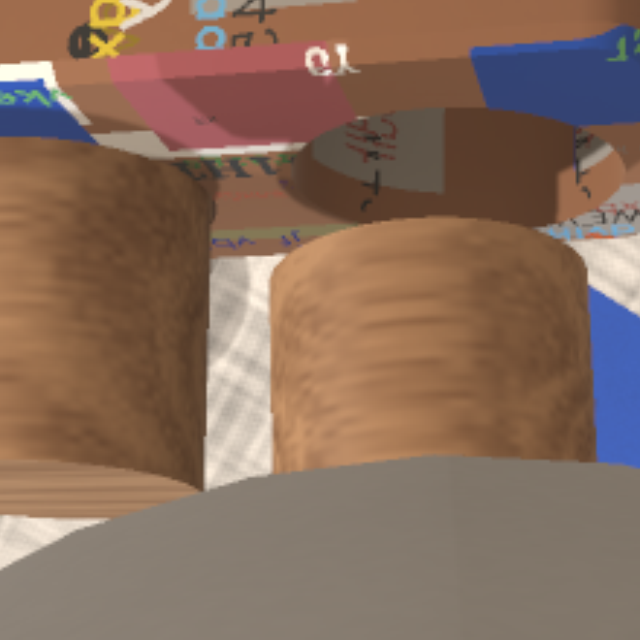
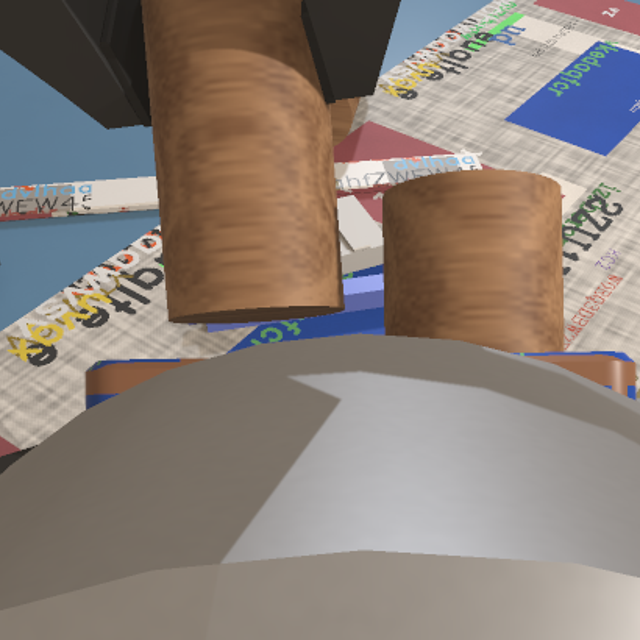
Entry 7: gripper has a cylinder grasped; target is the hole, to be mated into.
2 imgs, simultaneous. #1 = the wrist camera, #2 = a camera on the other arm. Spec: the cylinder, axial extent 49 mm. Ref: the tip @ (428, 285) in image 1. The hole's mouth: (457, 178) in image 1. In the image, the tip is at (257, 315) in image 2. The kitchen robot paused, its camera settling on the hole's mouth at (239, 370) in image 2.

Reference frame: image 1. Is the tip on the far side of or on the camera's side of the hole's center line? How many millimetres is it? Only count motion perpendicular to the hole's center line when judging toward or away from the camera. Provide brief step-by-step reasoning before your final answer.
Image 1: tip at (428, 285), hole at (457, 178)
Image 2: tip at (257, 315), hole at (239, 370)
Let g be the gap along the axis, d the offset away from image 1's camera, and s the offset to the right in image 1
s ≈ -2.3 mm
In image 1 it looks 8.5 mm out along the axis: 0.93 g + 0.37 d = 8.5
In image 2 it looks 8.2 mm out along the axis: 1.0 g - 0.07 d - 0.02 s = 8.2
Solving: g = 8.3 mm, d = 2.1 mm
=> 2.1 mm to the far side
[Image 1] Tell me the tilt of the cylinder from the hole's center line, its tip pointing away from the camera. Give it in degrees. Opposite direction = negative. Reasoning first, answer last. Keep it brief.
If it were straight, the cylinder would be seen about 72° from end-on
It's seen about 68° from end-on
Its rear end leans 72 - 68 = 4° towards the camera, so its tip points away from the camera
=> 4
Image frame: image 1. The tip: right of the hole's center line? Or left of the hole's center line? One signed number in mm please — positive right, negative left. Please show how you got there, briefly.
Tip at (428, 285), hole at (457, 178)
Gap along the axis ≈ 8.3 mm
Pushed straight in, it lands at (429, 187)
Its miss has a component of 27.8 px left
Scale that way ≈ 12.1 px/mm
Offset = 27.8 / 12.1 = 2.3 mm
=> -2.3
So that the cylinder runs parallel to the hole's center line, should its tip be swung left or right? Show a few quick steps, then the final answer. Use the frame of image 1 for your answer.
Tip at (428, 285)
10 mm back along its center line: (432, 401)
If it were straight, that would be at (426, 403)
The difference has a component of 5.5 px right
At about 12.19 px/mm, that's 5.5 / 12.19 = 0.5 mm
Its rear end leans asin(0.5 / 10) = 3° that way, so its tip points left
=> Right
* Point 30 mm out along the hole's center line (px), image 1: (453, 539)
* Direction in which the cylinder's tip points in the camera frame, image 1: [-0.03, -0.99, 0.17]
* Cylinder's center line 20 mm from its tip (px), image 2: (247, 181)
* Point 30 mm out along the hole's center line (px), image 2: (236, 169)
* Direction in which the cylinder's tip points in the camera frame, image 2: [0.07, 1.00, 0.05]
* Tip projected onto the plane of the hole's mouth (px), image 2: (258, 370)
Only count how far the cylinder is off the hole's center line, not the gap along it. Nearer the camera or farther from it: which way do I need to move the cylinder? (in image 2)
Nearer the camera.
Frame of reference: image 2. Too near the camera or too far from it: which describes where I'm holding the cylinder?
Too far from it.
